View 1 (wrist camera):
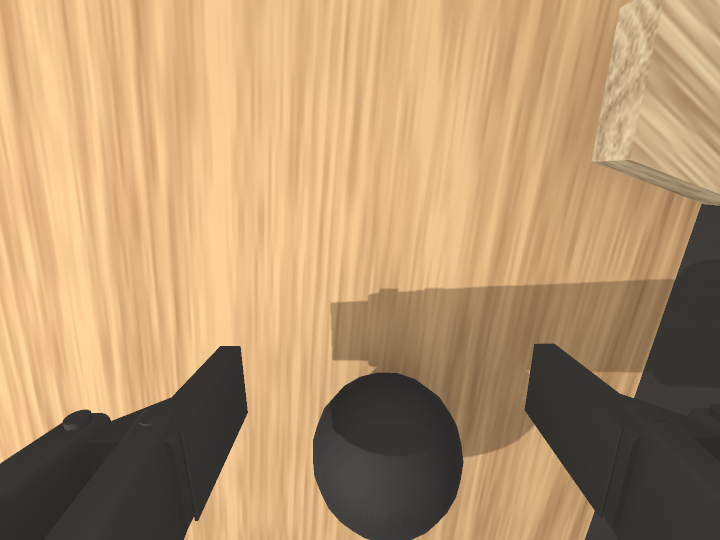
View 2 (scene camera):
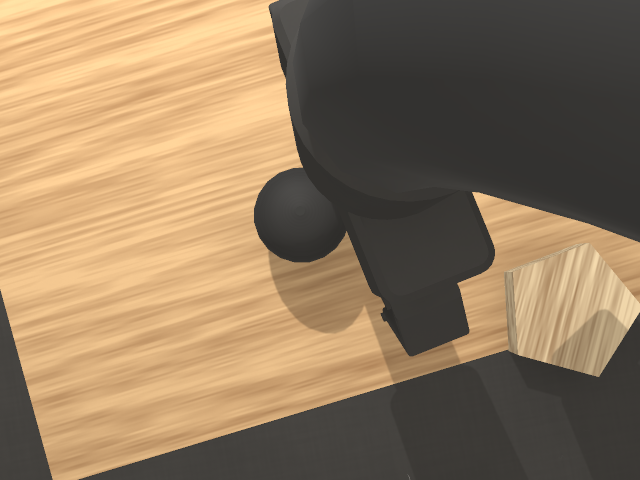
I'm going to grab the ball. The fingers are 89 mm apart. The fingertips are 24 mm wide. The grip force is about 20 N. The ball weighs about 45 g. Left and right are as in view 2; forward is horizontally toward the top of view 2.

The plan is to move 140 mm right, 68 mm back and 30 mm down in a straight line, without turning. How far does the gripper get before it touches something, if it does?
About 76 mm
